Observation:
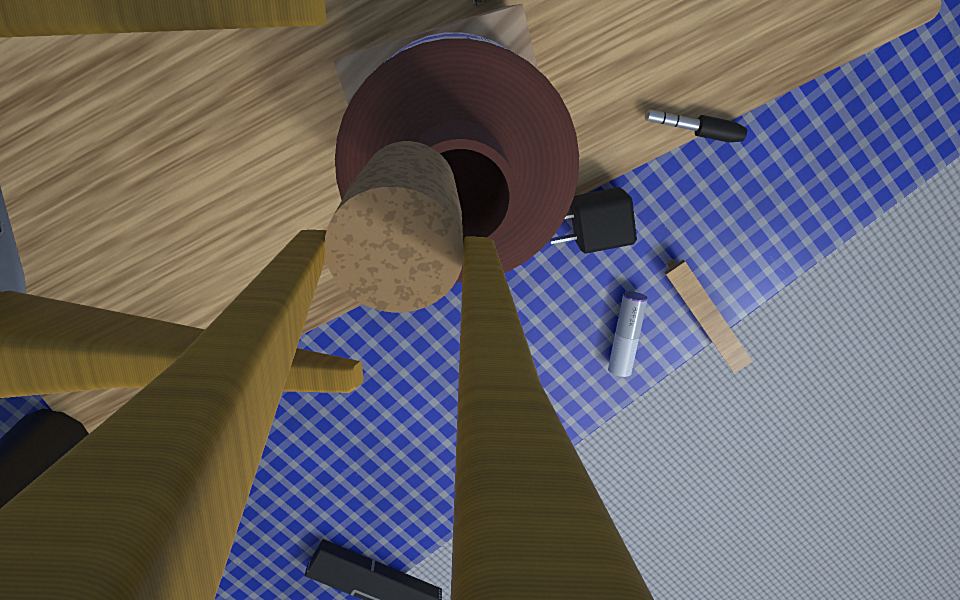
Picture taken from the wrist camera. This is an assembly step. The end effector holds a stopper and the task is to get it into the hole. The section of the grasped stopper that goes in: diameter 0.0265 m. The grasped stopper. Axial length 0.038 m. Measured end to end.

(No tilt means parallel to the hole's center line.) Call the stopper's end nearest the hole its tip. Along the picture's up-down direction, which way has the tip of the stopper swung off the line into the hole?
Upward

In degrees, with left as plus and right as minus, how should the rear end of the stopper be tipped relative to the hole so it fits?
-2°

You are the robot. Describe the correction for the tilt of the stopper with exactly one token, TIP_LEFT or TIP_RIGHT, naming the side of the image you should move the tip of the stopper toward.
TIP_LEFT

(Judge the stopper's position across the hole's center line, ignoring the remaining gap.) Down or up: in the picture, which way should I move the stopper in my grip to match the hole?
down

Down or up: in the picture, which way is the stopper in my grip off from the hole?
up

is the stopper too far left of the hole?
yes

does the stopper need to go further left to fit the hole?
no
